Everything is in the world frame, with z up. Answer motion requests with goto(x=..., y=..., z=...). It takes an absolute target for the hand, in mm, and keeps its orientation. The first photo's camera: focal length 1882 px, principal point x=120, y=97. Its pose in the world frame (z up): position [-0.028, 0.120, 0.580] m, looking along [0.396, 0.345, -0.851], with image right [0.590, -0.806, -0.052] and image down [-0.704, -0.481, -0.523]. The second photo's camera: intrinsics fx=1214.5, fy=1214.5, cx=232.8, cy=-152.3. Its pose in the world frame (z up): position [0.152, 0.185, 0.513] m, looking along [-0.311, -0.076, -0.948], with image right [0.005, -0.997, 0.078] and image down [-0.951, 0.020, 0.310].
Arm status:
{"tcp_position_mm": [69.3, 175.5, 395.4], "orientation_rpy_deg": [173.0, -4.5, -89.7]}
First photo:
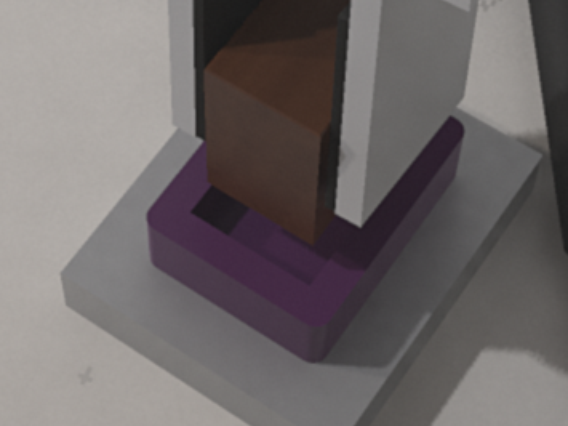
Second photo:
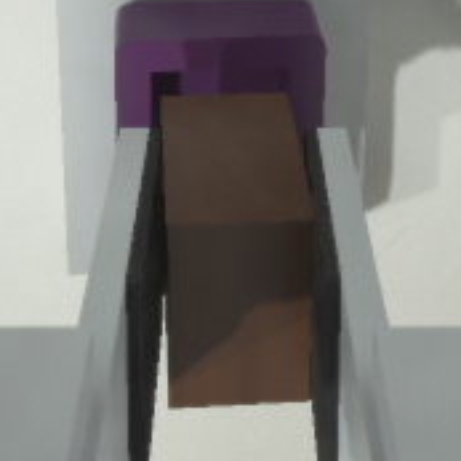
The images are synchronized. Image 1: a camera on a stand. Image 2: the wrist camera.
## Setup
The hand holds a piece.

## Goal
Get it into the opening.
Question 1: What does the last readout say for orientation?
[173.0, -4.5, -89.7]

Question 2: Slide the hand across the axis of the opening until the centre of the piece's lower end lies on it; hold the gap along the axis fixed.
goto(x=68.4, y=175.5, z=395.4)
